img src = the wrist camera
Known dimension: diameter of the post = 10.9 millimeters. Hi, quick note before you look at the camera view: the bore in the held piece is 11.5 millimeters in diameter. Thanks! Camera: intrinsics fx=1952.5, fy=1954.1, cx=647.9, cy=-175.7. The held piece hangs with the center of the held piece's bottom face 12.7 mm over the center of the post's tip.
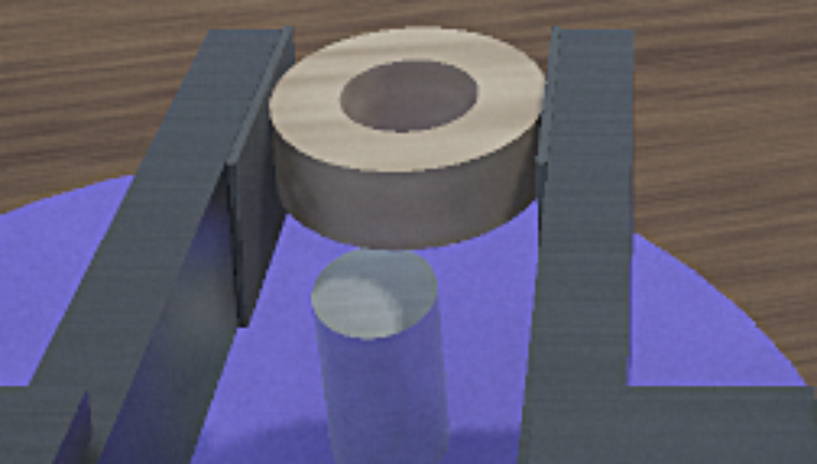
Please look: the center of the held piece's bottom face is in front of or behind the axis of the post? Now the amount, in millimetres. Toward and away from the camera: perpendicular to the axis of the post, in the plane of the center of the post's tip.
Behind, 0.5 mm
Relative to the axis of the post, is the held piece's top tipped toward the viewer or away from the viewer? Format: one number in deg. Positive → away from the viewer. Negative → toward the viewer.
+10
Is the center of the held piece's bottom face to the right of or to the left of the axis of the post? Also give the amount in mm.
Right, 4.2 mm
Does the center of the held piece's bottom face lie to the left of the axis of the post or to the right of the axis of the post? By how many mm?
Right, 4.2 mm
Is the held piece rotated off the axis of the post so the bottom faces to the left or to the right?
Left
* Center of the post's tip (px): (374, 290)
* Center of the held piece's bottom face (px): (413, 172)
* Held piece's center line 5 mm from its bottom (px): (410, 121)
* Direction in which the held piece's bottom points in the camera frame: [0.00, 0.92, 0.39]
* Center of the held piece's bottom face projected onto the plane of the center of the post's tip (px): (423, 280)
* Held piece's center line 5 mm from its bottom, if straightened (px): (409, 127)
